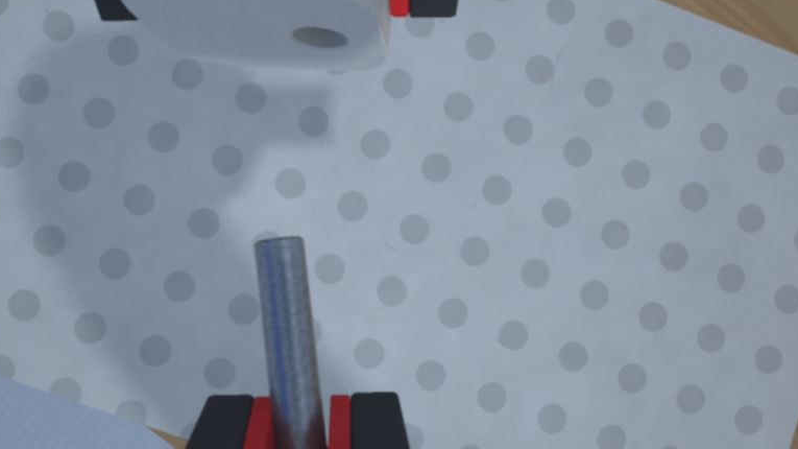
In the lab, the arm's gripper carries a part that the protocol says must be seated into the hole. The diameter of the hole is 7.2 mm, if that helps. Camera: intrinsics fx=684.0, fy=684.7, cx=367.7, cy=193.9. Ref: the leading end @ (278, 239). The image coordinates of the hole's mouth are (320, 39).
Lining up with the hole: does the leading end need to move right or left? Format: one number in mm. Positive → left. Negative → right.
-2.1
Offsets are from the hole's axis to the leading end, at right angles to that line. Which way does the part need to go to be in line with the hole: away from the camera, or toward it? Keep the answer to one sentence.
It needs to go away from the camera.
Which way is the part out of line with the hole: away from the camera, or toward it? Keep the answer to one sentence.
It is out of line toward the camera.
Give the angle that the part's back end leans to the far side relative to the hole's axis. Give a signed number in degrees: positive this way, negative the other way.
1
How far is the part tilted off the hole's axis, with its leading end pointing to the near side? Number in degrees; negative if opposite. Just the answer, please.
1
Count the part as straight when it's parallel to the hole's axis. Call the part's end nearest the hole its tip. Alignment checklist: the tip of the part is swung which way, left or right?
left
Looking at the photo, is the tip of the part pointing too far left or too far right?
It's pointing too far left.
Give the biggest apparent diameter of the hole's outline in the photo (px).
56 px
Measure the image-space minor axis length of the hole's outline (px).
21 px
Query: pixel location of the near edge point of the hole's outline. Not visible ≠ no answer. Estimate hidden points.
(321, 29)
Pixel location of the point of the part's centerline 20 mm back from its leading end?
(297, 409)
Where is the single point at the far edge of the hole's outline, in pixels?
(318, 49)
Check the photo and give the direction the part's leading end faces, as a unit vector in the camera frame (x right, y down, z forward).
[-0.12, -0.98, 0.12]
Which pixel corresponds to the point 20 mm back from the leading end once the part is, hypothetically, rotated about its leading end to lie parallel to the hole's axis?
(257, 410)
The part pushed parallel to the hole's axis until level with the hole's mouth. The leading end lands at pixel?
(303, 34)
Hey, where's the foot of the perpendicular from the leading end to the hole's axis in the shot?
(296, 241)
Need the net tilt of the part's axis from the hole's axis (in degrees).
13°
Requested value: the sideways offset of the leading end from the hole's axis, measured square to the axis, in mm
2.4 mm
